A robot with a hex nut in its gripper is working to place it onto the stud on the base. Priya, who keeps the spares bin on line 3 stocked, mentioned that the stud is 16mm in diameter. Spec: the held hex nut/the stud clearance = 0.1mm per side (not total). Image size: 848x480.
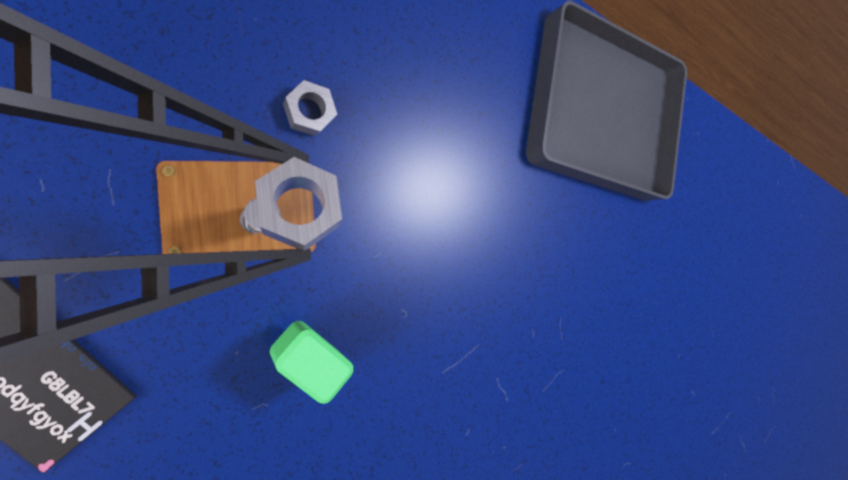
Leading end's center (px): [299, 210]
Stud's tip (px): [262, 214]
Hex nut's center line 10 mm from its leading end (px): [299, 203]
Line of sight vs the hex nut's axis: 14°
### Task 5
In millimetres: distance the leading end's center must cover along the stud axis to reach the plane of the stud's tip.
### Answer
Can't tell exactly from nearly end-on: about 36 to 58 mm. A side view would settle it.
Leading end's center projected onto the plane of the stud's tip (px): [281, 218]
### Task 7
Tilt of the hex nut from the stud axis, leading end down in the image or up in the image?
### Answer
Down
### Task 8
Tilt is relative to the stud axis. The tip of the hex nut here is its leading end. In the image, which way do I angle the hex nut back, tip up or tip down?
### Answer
Tip up
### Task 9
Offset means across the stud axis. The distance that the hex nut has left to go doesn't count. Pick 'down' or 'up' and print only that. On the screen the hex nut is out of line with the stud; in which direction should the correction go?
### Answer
up
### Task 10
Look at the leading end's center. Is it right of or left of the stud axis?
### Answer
Right
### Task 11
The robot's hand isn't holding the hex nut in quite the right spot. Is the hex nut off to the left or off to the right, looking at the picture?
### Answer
It's off to the right.
